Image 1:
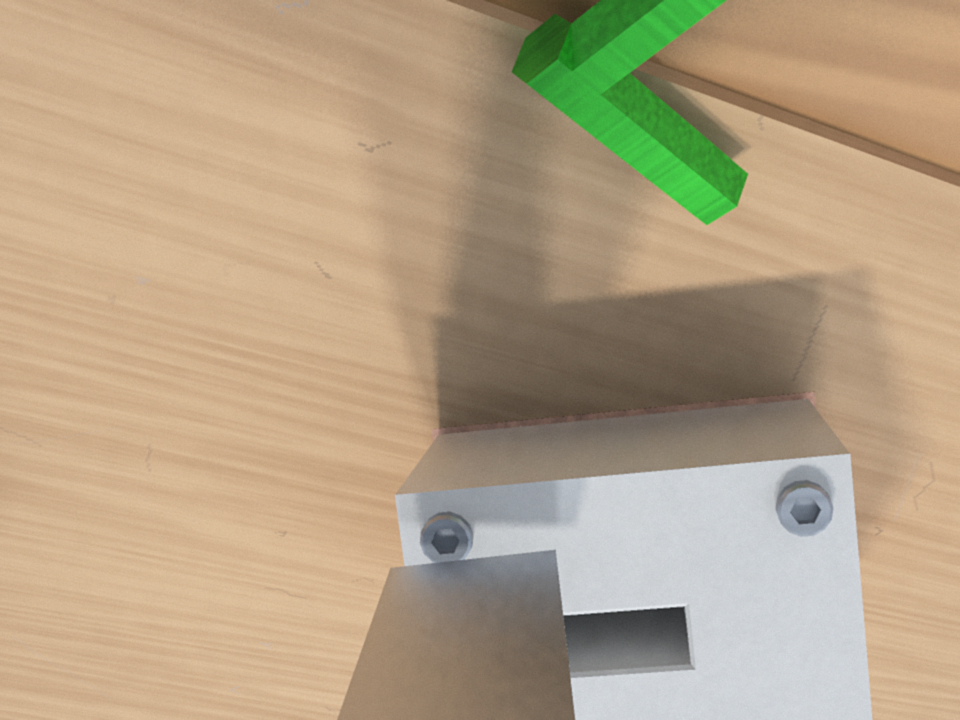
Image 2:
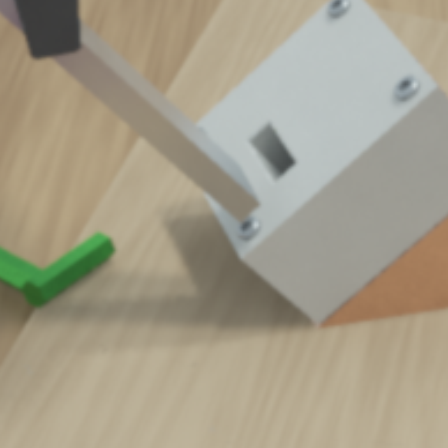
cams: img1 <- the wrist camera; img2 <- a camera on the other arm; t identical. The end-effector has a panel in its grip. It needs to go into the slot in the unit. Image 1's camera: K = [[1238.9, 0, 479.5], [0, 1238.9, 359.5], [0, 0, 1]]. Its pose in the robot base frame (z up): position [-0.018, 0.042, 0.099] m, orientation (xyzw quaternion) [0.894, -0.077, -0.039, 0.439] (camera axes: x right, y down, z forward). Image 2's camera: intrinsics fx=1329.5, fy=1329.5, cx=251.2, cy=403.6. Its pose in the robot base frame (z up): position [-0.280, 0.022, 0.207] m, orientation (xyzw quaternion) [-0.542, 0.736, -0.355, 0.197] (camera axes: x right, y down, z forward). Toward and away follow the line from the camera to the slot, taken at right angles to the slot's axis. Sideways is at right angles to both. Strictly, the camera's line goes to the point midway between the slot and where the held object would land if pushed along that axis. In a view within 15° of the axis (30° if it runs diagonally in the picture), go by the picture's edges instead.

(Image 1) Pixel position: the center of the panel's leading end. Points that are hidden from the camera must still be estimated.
[476, 587]
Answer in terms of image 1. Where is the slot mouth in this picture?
[606, 642]
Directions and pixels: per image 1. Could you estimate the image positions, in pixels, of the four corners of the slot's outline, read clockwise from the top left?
[522, 619], [685, 607], [691, 665], [529, 677]
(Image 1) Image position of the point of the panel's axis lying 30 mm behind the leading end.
[465, 692]
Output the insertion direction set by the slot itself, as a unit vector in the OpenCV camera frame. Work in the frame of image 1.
[0.12, -0.15, 0.98]
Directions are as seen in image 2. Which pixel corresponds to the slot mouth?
[270, 151]
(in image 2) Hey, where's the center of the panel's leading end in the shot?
[240, 194]
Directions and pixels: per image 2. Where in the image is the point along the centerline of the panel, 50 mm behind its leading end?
[88, 58]
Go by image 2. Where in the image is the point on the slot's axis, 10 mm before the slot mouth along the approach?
[246, 127]
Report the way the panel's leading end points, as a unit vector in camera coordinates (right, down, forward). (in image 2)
[0.63, 0.47, 0.63]
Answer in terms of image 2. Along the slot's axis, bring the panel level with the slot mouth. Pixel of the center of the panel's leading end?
[257, 209]
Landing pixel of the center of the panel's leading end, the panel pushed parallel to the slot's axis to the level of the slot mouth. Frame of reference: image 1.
[483, 567]
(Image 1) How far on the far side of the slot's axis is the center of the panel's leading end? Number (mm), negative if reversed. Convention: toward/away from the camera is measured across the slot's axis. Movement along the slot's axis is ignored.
-5.8
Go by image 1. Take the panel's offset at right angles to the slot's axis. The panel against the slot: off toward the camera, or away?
toward the camera
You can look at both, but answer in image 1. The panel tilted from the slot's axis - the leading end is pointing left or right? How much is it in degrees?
Left, 5°
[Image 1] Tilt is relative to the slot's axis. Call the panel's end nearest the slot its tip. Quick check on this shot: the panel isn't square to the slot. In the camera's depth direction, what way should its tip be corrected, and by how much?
Toward the camera, 3°
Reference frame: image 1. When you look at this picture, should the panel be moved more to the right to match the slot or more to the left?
right
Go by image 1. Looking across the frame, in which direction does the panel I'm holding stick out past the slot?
To the left.
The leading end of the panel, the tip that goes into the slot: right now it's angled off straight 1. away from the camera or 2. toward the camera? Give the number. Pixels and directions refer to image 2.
2
